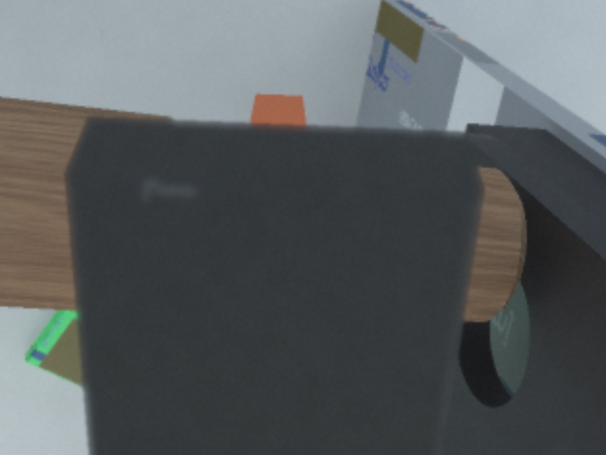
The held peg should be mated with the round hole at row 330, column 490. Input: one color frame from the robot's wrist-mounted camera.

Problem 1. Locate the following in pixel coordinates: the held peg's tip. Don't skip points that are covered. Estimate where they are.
(494, 245)
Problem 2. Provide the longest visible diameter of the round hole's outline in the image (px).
153
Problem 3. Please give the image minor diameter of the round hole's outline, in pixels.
74
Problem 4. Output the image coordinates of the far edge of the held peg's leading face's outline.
(467, 247)
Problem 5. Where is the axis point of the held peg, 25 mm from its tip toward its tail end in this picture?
(351, 233)
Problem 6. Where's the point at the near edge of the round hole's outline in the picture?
(529, 334)
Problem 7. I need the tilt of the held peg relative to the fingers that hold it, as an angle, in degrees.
80
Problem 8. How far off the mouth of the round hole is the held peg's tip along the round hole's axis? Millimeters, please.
2.4 mm
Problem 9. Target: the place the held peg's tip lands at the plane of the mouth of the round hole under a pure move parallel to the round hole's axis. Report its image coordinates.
(507, 246)
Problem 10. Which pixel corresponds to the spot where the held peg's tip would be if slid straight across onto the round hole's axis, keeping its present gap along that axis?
(477, 330)
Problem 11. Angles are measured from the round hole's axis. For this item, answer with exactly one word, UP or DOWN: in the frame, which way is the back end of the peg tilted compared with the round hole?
UP
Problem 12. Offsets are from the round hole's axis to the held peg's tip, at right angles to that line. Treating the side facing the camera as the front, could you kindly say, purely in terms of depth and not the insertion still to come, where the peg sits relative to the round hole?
In front of it
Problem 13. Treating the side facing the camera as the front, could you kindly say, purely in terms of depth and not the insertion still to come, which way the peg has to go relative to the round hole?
Toward the back
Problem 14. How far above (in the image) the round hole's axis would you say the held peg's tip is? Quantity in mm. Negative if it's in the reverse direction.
14.2
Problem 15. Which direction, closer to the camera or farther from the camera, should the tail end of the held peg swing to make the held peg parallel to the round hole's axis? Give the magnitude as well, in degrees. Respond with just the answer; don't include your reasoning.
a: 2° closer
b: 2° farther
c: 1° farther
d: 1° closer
a
